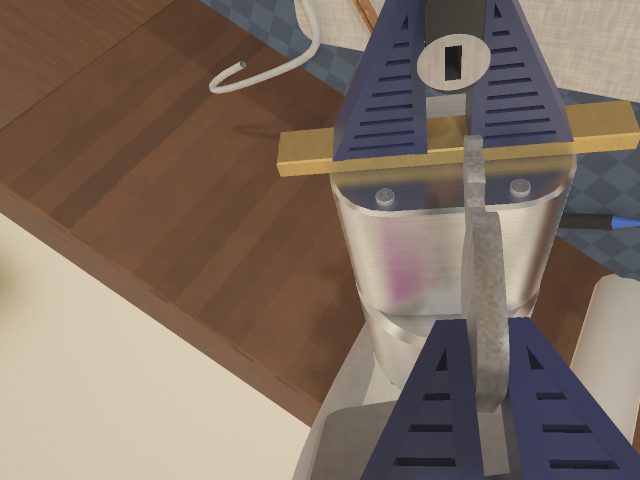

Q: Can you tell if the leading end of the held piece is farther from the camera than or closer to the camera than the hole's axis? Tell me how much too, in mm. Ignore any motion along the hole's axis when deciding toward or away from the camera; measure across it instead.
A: 0.3 mm closer

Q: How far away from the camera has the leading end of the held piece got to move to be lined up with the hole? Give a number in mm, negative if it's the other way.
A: 0.3

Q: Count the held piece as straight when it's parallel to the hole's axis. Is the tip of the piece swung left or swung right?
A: It's swung right.

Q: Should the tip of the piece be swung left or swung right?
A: It should be swung left.

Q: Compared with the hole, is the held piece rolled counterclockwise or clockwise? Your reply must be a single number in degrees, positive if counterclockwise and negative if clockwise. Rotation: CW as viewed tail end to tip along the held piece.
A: -1

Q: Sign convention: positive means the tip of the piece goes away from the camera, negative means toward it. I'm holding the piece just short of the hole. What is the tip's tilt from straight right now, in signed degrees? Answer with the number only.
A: -4

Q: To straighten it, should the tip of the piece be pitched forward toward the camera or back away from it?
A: The tip should be pitched back away from the camera.
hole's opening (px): [453, 63]
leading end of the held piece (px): [472, 139]
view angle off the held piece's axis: 54 deg
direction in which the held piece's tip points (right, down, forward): [0.08, -0.90, 0.44]
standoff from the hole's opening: 20.2 mm
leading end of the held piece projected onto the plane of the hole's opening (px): [462, 60]
